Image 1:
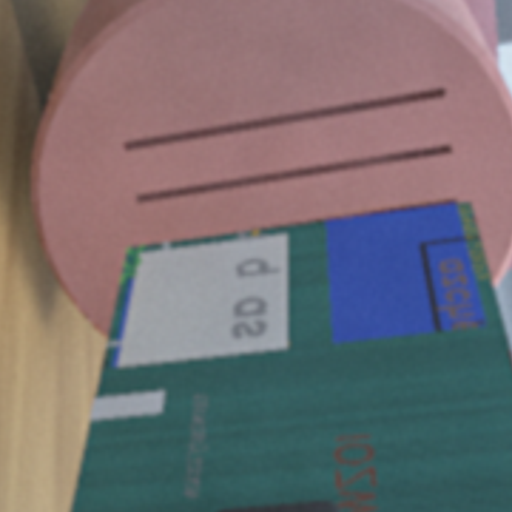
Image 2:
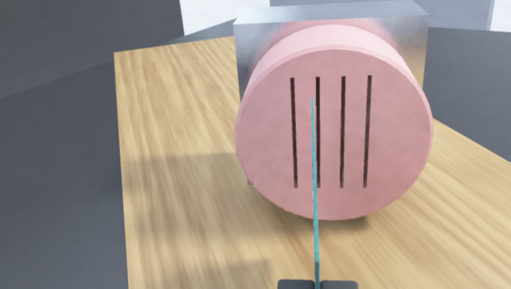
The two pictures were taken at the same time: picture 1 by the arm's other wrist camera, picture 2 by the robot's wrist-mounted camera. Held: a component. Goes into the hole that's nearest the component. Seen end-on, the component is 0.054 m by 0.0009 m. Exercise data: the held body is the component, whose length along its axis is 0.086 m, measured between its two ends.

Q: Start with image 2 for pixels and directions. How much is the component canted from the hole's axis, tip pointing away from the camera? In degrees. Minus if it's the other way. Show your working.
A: If it were straight, the component would be seen about 29° from end-on
It's seen about 31° from end-on
Its back end leans 31 - 29 = 2° away from the camera, so its tip points towards the camera
Final answer: -2
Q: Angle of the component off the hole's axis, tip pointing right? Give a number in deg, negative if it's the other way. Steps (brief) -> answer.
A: Tip at (313, 159)
50 mm back along its center line: (315, 243)
If it were straight, that would be at (313, 237)
The difference has a component of 1.8 px right
At about 3.28 px/mm, that's 1.8 / 3.28 = 0.5 mm
Its back end leans asin(0.5 / 50) = 1° that way, so its tip points left
Final answer: -1
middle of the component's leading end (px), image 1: (294, 226)
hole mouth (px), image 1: (290, 174)
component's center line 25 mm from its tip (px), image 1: (295, 321)
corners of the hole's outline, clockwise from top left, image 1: (139, 194), (447, 144), (448, 153), (141, 203)
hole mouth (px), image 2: (318, 135)
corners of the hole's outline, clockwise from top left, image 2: (315, 78), (319, 78), (320, 187), (316, 187)
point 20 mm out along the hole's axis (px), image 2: (318, 157)
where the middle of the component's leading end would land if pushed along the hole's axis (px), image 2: (313, 136)
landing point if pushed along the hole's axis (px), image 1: (288, 163)
